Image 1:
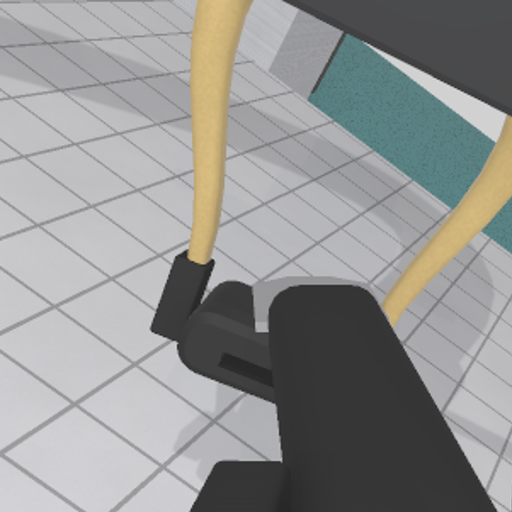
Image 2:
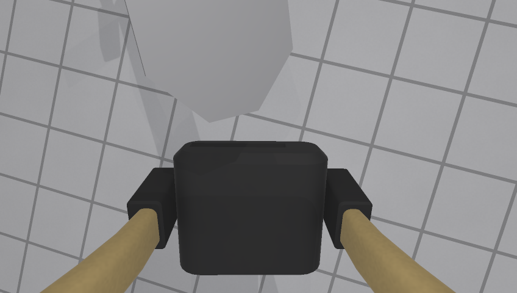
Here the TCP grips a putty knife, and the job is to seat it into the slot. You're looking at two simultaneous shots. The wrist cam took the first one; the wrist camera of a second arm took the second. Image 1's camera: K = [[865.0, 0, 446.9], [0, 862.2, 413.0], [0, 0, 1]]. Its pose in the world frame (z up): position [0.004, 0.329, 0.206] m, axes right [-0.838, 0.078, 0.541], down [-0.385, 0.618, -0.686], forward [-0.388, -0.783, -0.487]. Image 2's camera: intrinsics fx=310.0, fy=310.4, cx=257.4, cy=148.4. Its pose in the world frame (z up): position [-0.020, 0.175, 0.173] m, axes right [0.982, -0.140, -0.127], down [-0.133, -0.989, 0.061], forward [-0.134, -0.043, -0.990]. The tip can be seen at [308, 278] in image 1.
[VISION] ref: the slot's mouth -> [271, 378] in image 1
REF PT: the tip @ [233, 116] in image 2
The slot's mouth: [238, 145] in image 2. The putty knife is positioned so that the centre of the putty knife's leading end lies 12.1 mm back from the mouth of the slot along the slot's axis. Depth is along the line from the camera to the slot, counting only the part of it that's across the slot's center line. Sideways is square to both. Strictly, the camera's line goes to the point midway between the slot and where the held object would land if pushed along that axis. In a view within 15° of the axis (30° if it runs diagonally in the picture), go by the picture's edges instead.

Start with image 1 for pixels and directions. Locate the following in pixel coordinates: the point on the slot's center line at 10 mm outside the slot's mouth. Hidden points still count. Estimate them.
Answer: [264, 395]
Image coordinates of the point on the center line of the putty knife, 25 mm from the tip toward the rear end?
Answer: [319, 312]
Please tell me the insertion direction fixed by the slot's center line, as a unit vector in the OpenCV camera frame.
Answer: [-0.04, -0.38, 0.92]
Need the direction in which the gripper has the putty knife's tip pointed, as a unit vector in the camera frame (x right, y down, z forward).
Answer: [-0.22, -0.37, 0.90]
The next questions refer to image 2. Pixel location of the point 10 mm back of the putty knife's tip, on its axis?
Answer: [220, 46]
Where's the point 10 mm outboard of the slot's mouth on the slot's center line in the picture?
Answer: [238, 104]
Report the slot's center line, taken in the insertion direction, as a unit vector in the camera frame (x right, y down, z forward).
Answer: [-0.01, 0.96, 0.28]
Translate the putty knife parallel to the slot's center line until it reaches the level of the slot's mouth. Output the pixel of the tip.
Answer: [234, 190]
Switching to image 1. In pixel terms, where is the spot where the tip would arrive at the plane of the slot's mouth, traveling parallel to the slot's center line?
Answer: [314, 264]
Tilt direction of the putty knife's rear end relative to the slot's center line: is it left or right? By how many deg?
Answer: 9° right
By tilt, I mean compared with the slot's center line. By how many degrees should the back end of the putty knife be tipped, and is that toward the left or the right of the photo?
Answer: 9°, toward the left.
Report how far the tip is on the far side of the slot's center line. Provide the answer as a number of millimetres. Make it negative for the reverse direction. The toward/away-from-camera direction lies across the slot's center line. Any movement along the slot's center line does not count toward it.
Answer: -27.4
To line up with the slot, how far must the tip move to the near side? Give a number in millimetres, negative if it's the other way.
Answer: -27.4
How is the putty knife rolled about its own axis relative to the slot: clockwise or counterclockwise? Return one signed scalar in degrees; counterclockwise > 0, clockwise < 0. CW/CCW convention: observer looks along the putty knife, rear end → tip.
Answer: 22
